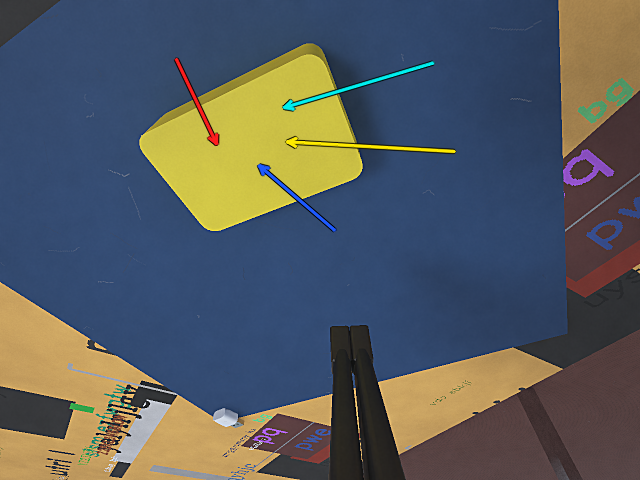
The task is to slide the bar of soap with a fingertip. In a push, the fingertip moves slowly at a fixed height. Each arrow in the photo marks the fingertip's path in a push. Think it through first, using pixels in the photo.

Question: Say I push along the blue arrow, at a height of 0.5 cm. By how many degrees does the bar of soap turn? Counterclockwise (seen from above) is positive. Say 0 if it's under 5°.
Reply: Center of mass: [257, 146]
Path: [334, 230] to [259, 165]
Looking along the push, its line passes 1.0 cm left of the center of mass.
Pushing on the left turns it clockwise.
Answer: -19
